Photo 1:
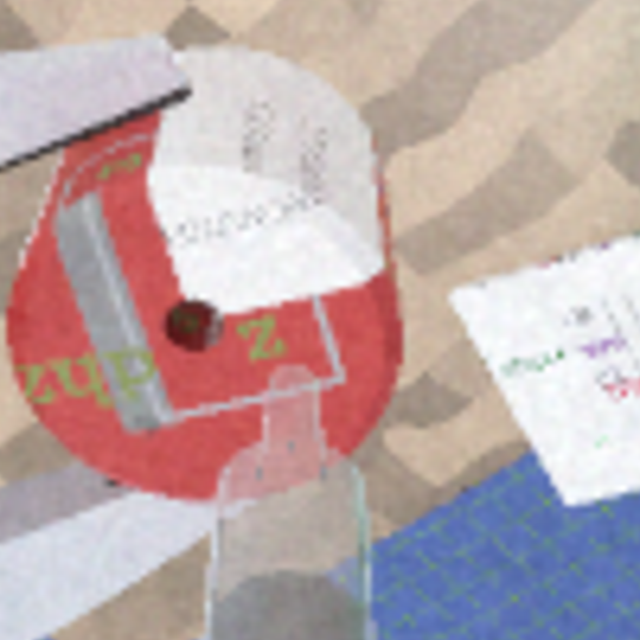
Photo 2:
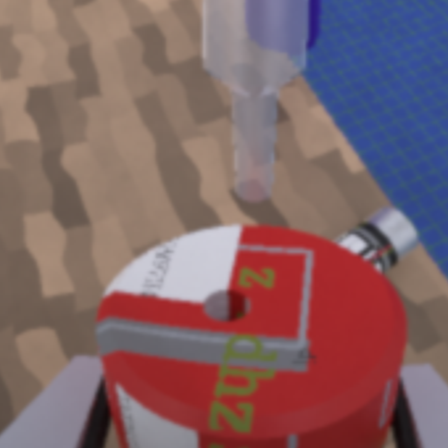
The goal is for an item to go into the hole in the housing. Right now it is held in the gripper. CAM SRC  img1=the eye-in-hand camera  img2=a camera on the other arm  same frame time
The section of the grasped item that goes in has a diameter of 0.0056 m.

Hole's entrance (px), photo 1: (194,325)
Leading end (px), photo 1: (292,385)
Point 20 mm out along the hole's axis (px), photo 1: (180,428)
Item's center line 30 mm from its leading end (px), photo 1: (289,575)
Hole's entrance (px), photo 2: (226,305)
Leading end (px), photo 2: (254,191)
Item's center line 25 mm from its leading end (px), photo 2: (254,14)
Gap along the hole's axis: 12 mm
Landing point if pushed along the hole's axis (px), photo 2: (253,260)
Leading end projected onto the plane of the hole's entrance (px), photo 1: (293,324)
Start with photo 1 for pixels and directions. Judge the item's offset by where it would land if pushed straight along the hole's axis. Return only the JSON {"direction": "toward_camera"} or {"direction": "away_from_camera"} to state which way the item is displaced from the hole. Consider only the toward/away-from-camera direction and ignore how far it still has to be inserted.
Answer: {"direction": "toward_camera"}
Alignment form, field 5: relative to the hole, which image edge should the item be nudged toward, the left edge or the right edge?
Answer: Left edge
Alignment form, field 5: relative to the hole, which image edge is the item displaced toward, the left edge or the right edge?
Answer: Right edge
